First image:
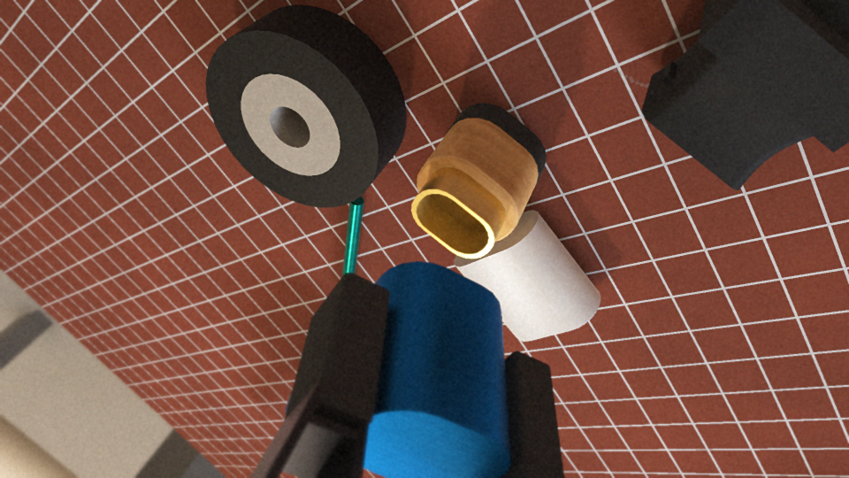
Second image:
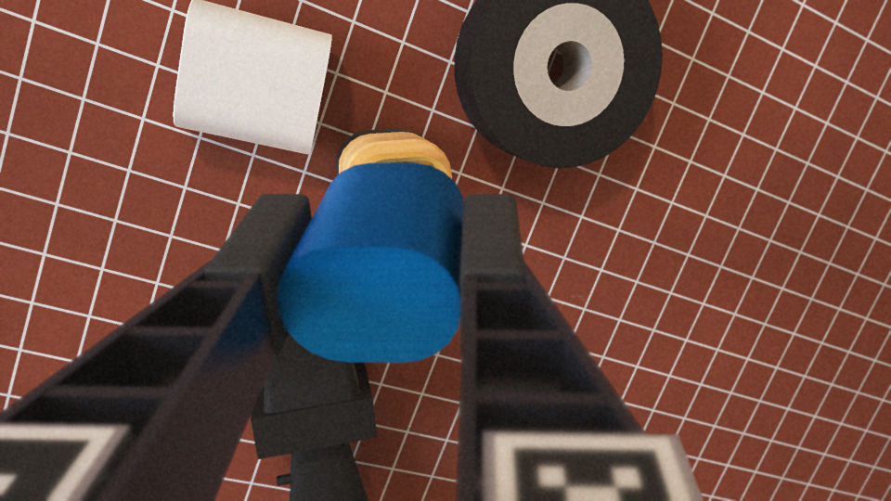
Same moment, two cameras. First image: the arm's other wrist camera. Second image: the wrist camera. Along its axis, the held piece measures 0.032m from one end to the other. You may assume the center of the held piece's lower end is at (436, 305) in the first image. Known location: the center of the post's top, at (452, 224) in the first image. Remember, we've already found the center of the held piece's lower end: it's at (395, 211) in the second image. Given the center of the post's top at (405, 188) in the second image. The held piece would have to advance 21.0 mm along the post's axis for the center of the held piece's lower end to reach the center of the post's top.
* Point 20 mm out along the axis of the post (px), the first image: (416, 285)
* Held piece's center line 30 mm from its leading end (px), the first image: (429, 442)
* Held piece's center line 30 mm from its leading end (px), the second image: (371, 298)
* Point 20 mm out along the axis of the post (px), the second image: (422, 207)
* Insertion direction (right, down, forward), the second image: [-0.23, -0.28, 0.93]
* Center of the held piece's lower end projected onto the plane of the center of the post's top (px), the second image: (380, 191)
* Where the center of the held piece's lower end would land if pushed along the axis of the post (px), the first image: (471, 239)

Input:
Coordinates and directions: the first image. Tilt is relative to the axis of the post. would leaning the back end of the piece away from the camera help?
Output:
yes

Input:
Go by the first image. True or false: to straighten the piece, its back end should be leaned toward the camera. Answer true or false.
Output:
false

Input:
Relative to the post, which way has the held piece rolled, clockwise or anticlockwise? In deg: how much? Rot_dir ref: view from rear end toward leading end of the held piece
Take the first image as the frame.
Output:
0°

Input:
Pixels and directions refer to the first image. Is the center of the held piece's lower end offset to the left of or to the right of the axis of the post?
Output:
Right

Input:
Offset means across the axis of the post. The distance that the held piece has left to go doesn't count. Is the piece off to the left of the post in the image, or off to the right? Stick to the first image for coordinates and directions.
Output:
It's off to the right.

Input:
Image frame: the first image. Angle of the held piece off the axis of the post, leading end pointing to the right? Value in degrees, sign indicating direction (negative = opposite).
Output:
-18

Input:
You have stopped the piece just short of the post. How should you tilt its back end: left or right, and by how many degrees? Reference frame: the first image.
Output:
Left, 18°

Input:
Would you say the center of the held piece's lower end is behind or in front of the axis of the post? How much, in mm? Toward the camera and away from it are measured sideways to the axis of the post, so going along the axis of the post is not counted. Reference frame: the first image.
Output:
Behind, 1 mm

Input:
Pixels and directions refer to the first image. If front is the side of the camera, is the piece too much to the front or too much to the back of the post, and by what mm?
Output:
Too much to the back, 1 mm.
